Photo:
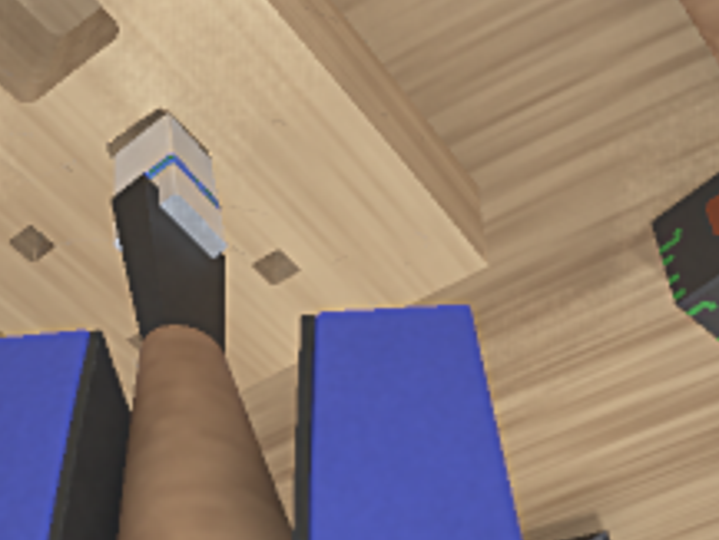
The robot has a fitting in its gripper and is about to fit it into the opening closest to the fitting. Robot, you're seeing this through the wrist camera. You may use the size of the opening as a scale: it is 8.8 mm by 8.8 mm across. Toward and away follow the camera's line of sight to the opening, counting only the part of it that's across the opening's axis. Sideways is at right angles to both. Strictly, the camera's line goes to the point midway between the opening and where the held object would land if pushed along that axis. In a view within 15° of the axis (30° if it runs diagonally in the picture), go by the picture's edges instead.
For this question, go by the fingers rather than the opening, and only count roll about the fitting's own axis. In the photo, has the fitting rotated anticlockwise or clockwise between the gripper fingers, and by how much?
It has rotated 30.1° anticlockwise between the fingers.
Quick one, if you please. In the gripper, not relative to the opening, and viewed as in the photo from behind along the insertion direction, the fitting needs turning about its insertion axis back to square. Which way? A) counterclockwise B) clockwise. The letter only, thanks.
B
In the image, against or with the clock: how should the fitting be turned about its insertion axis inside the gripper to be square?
with the clock
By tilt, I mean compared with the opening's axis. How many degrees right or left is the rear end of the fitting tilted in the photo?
8.4° right.
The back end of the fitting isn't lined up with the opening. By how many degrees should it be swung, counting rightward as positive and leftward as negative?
-8.4°
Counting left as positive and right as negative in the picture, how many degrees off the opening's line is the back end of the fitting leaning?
-8.4°
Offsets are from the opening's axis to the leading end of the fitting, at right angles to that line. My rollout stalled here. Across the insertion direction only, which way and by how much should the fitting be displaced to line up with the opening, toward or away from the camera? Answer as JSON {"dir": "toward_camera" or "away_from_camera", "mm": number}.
{"dir": "away_from_camera", "mm": 2}
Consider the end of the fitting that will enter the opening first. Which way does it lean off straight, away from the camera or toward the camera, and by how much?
Away from the camera, 11.6°
